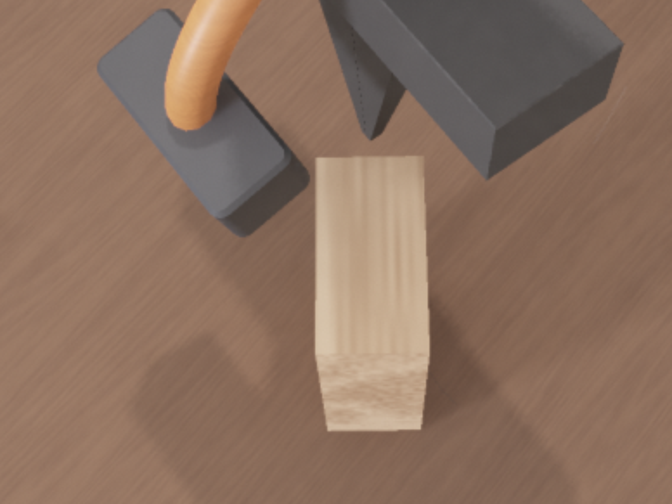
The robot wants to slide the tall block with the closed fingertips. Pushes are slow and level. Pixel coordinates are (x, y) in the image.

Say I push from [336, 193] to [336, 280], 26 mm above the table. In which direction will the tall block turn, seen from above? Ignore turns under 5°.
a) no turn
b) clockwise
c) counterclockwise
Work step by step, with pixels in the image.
In the image, it goes mostly down.
The center of mass is at [372, 303]. Projected to the push's height, it's at [372, 321].
The push's line passes left of the center of mass.
Pushing down, left of the center of mass, turns it counterclockwise.
Answer: c
